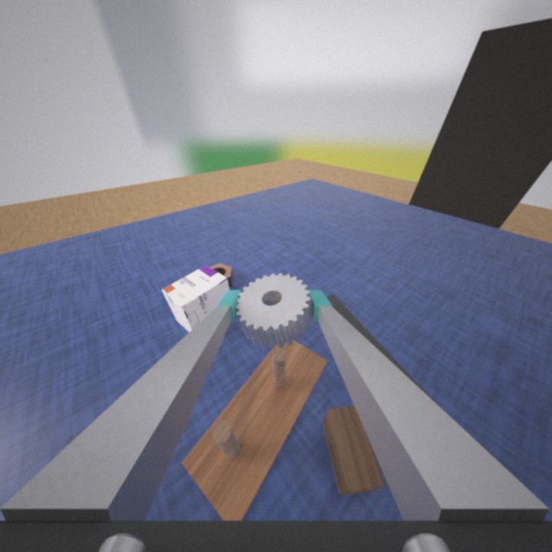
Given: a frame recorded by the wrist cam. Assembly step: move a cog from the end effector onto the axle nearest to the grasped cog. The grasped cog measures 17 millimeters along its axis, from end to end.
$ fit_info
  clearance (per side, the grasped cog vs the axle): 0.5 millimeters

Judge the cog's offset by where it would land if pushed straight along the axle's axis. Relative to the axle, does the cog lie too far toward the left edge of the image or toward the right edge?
It lies too far toward the left edge.

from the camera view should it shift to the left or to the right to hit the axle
to the right

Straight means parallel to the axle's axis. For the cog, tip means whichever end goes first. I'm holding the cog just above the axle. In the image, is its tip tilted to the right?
Yes

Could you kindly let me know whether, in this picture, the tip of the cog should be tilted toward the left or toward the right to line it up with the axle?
The tip should be tilted toward the left.

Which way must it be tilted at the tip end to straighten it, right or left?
left

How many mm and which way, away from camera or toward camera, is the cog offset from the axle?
3 mm toward the camera.
